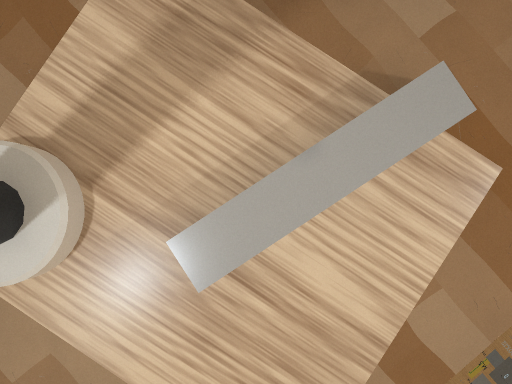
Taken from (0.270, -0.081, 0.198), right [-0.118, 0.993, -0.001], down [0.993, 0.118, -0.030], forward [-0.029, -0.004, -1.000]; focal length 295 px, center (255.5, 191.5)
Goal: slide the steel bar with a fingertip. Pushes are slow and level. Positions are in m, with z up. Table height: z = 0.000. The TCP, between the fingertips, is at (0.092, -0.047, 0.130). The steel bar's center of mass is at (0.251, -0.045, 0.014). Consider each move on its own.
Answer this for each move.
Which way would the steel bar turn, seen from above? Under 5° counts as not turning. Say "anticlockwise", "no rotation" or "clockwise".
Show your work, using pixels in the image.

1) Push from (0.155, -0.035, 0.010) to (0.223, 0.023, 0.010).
Center of mass: (317, 177)
Path: (348, 33) to (425, 147)
Looking along the push, its line passes 0.070 m left of the center of mass.
Pushing on the left turns it clockwise.
Answer: clockwise

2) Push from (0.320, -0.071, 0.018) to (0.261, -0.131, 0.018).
Center of mass: (317, 177)
Path: (263, 284) to (177, 177)
Looking along the push, its line passes 0.068 m left of the center of mass.
Pushing on the left turns it clockwise.
Answer: clockwise
